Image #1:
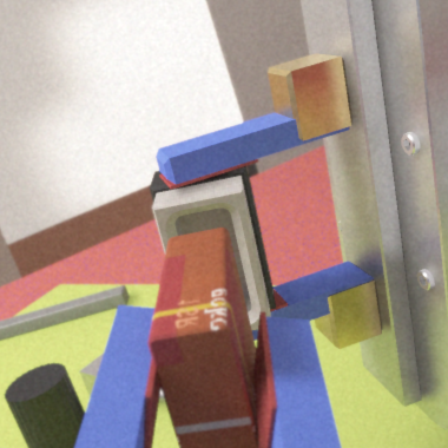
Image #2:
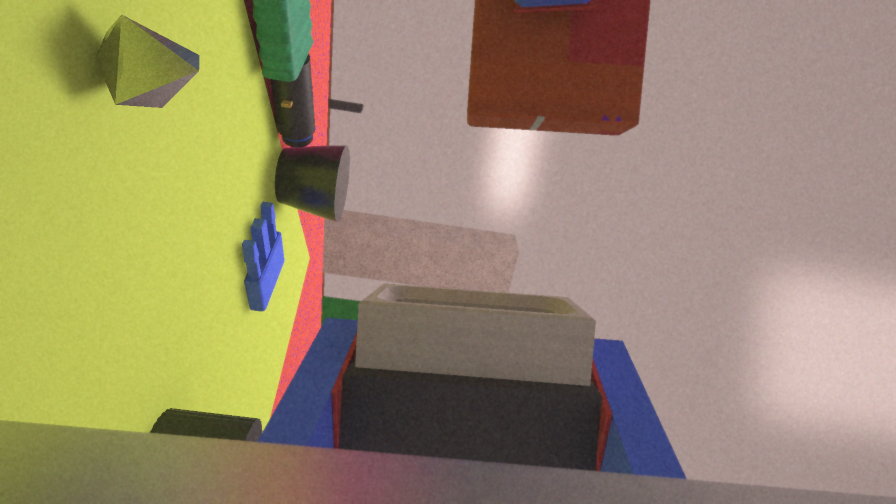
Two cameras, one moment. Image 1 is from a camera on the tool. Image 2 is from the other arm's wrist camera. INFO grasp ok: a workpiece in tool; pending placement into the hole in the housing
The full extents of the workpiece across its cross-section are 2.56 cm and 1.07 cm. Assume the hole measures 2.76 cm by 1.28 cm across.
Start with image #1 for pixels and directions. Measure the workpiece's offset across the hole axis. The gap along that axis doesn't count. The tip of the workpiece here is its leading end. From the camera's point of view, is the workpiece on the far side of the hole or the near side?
The near side
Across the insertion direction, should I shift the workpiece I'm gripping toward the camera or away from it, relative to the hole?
I should shift it away from the camera.
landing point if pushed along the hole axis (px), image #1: [214, 231]
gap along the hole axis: 28.6 mm
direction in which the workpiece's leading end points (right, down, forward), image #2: [-0.07, 0.99, 0.08]
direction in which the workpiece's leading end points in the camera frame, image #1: [0.09, -0.37, 0.92]
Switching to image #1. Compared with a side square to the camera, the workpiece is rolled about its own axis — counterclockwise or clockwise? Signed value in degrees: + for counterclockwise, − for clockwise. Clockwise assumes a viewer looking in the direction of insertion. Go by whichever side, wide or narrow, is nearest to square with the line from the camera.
14
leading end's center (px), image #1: [213, 296]
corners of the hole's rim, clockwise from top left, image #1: [172, 220], [229, 209], [253, 317], [200, 326]
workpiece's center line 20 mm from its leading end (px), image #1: [211, 363]
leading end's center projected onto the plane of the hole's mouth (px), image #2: [533, 305]
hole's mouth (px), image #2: [475, 298]
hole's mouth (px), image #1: [214, 270]
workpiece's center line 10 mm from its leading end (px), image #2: [553, 61]
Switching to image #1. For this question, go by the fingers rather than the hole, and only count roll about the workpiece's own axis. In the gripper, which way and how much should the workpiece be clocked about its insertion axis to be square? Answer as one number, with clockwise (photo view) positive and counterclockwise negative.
16°
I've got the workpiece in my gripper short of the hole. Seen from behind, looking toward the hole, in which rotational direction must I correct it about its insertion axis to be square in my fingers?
Clockwise
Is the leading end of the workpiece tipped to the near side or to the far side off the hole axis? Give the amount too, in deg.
0°
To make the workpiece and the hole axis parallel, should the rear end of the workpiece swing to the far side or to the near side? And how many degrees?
0°
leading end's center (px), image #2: [547, 126]
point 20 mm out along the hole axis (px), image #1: [212, 316]
